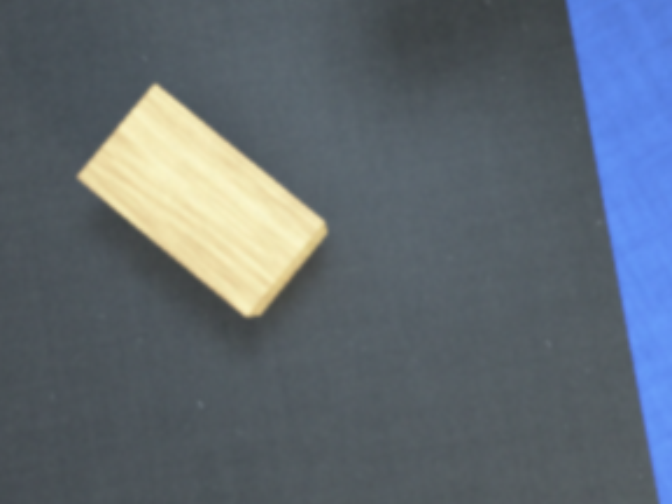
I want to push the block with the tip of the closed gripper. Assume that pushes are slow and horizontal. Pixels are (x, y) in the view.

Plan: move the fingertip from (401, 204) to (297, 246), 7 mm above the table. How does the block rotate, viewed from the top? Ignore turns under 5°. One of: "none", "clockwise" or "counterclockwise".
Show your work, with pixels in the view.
In the view, it goes mostly left.
The center of mass is at (210, 206). Projected to the push's height, it's at (217, 211).
The push's line passes below the center of mass.
Pushing left, below the center of mass, turns it clockwise.
Answer: clockwise
